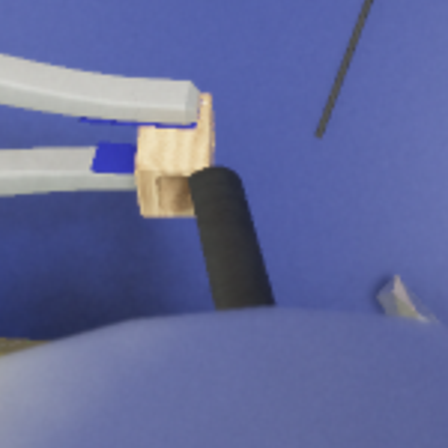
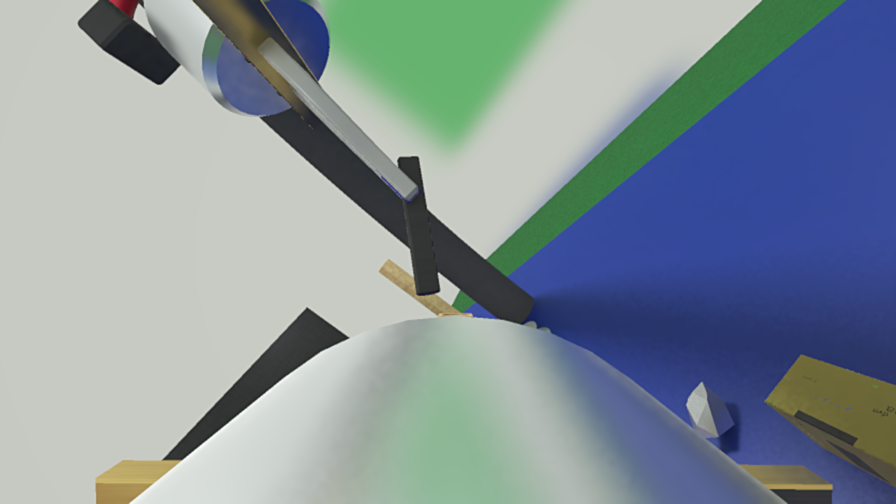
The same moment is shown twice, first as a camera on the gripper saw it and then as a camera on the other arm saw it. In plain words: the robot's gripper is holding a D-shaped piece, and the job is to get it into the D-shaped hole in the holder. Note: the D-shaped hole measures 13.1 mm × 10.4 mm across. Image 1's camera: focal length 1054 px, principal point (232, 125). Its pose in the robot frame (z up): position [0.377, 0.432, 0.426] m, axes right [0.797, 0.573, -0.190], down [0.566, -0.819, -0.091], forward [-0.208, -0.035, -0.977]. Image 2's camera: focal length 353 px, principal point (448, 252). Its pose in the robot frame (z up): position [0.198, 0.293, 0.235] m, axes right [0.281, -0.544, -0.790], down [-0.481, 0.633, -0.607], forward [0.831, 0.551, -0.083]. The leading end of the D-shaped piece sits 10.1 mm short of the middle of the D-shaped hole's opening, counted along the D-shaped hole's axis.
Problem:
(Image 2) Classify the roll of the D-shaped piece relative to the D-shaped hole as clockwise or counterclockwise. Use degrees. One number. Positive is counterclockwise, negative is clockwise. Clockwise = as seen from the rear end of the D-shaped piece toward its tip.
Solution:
16

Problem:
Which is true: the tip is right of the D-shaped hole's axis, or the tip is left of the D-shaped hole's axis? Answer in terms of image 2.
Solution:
left

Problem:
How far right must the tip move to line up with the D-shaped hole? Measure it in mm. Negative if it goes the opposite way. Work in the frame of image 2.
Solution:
13.3

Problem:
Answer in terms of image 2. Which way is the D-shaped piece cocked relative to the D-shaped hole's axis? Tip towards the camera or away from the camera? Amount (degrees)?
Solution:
towards, 11 degrees

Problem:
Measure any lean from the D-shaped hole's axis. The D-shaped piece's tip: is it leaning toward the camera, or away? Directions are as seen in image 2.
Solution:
toward

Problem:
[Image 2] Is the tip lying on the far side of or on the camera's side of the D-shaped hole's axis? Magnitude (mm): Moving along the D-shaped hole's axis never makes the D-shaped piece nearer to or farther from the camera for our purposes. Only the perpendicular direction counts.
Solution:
far side, 9.8 mm

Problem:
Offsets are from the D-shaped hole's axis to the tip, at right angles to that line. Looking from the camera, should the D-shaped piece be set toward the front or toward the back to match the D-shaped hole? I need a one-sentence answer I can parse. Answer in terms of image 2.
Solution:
It should be set toward the front.

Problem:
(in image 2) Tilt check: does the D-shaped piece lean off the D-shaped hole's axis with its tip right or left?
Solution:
right

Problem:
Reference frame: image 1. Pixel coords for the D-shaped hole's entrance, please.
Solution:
(174, 193)

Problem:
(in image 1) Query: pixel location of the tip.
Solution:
(211, 188)

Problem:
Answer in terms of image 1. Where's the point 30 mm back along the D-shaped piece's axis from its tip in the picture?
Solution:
(237, 293)

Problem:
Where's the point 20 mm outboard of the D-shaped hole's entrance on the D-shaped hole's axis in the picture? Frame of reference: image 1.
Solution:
(170, 268)

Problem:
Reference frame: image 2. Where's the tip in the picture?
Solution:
(428, 293)

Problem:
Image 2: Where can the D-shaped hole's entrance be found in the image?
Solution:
(455, 314)

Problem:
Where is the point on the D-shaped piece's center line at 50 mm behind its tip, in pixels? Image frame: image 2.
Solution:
(415, 204)

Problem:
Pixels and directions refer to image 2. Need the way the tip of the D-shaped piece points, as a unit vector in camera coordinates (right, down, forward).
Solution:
[0.16, 0.95, -0.27]

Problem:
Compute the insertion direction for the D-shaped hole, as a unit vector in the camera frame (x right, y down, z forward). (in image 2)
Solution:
[0.00, 1.00, -0.09]

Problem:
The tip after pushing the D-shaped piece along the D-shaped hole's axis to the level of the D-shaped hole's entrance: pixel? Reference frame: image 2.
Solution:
(428, 313)

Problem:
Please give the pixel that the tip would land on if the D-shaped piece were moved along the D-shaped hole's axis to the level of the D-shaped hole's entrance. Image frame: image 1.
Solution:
(212, 151)

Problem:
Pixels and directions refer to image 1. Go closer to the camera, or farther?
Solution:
Farther.
